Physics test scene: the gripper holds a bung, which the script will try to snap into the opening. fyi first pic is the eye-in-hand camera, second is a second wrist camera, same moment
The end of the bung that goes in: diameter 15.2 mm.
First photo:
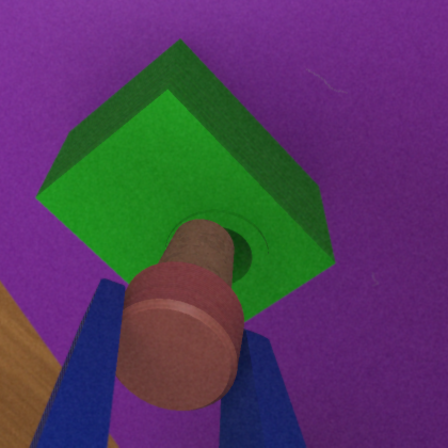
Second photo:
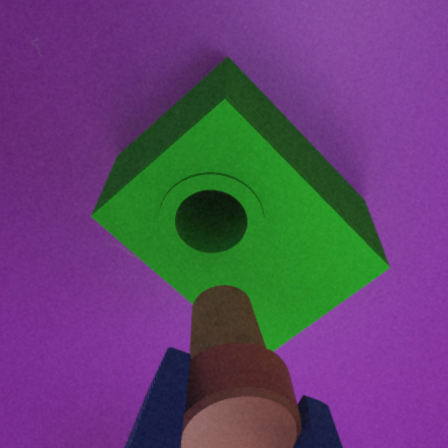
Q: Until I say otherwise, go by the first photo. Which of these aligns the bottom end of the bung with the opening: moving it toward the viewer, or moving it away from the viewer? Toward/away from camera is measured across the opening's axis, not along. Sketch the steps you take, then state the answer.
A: The first photo: tip at (203, 246), opening at (216, 256)
The second photo: tip at (221, 309), opening at (211, 222)
Let g be the gap along the axis, d the offset away from the first photo's camera, and s the offset to the right in the first photo
s ≈ -3.0 mm
In the first photo it looks -1.8 mm out along the axis: 0.6 g + 0.8 d + 0.01 s = -1.8
In the second photo it looks 17.9 mm out along the axis: 0.5 g - 0.86 d + 0.05 s = 17.9
Solving: g = 14.1 mm, d = -12.8 mm
Answer: Away
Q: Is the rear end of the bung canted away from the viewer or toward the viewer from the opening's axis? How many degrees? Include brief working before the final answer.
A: Tip at (203, 246)
30 mm back along its center line: (171, 351)
If it were straight, that would be at (194, 361)
The difference has a component of 7.1 px toward the viewer
At about 4.88 px/mm, that's 7.1 / 4.88 = 1.5 mm
Its rear end leans asin(1.5 / 30) = 3° that way, so its tip points away from the viewer
Answer: 3° toward
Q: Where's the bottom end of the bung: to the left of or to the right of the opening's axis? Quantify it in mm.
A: 3.0 mm left
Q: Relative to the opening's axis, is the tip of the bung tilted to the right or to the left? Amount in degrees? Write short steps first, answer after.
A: Tip at (203, 246)
30 mm back along its center line: (171, 351)
If it were straight, that would be at (194, 361)
The difference has a component of 22.8 px to the left
At about 6.28 px/mm, that's 22.8 / 6.28 = 3.6 mm
Its rear end leans asin(3.6 / 30) = 7° that way, so its tip points to the right
Answer: 7° right
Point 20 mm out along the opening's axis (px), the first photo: (213, 319)
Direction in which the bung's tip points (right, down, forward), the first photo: [0.20, -0.30, 0.93]
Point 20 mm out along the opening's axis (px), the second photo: (206, 274)
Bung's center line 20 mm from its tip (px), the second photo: (231, 382)
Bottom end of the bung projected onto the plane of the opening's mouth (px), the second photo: (223, 270)
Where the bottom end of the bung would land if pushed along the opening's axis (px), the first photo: (206, 207)
